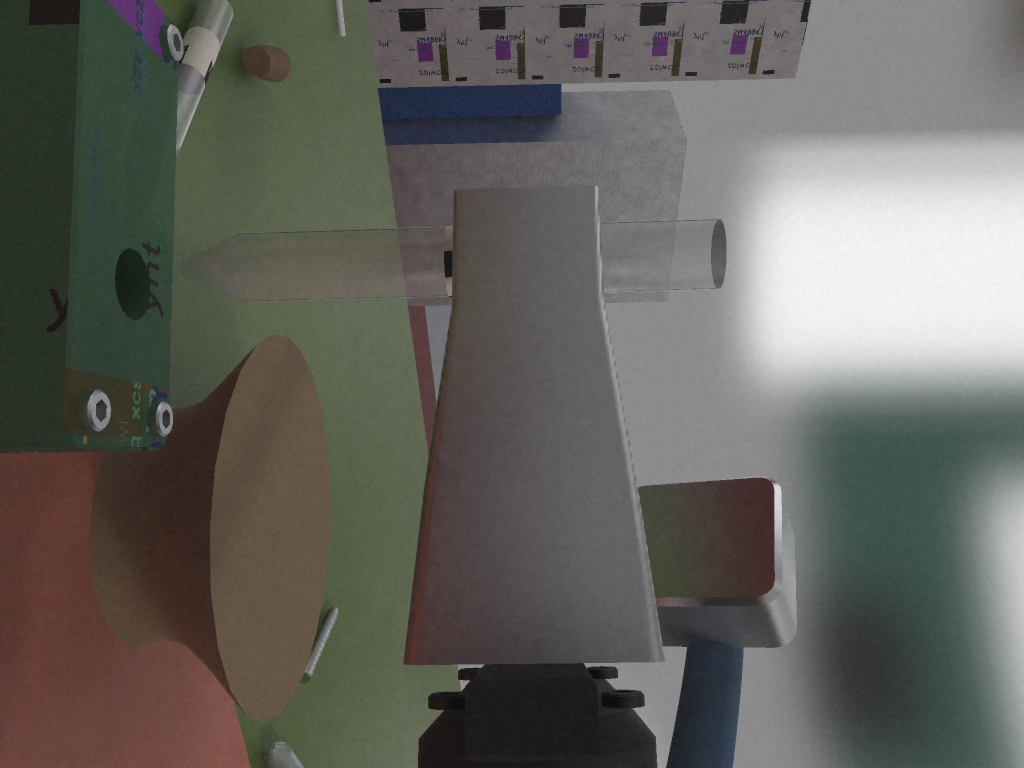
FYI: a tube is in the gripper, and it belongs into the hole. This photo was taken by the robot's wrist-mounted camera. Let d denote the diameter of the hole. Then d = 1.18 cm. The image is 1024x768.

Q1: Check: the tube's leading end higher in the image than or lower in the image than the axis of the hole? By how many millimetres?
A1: 2.3 mm higher
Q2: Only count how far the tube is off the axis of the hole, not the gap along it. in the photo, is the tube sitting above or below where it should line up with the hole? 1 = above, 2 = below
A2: 1
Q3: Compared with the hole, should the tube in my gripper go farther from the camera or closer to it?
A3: It should go farther from the camera.
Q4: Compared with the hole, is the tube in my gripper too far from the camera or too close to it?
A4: It's too close to the camera.
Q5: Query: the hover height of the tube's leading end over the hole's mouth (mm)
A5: 10.6
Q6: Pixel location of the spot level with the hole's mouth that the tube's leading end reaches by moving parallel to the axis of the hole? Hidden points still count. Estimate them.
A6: [117, 270]
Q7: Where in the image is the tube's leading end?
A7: [183, 269]
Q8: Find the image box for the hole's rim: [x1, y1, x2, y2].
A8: [115, 248, 150, 320]
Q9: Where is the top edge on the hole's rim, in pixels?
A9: [130, 248]
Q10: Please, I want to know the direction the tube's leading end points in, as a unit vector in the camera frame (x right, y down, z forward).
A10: [-1.00, 0.02, 0.03]
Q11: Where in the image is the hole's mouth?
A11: [133, 284]
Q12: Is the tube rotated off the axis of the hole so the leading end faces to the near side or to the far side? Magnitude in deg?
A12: 0 degrees
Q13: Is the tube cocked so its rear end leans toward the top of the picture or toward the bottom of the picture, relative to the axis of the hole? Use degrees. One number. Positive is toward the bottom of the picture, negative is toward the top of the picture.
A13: -1
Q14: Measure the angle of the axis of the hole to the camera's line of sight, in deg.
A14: 64
